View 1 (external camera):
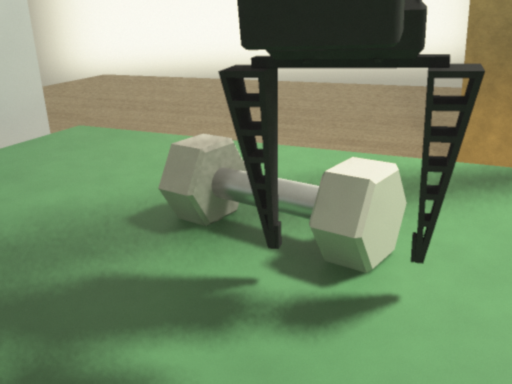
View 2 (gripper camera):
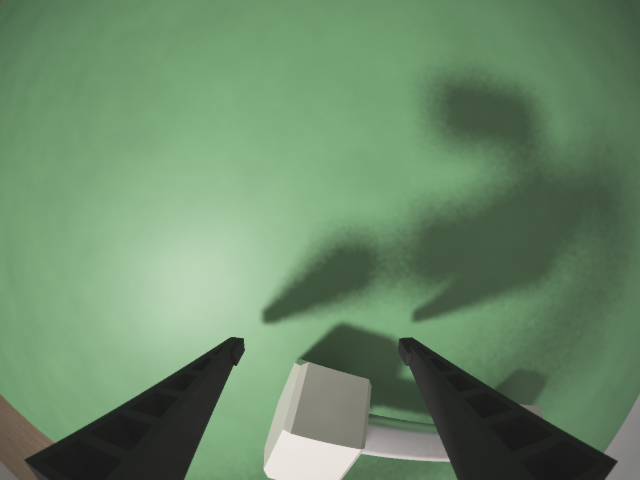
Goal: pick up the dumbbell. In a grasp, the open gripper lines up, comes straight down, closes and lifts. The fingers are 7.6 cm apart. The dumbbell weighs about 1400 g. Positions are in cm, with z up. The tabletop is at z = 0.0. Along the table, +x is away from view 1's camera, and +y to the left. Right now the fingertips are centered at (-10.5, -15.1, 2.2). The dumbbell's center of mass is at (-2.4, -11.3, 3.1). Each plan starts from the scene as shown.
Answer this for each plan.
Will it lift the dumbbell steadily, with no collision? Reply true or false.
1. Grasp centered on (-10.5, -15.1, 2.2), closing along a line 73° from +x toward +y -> false
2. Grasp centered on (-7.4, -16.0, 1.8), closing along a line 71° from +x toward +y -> false
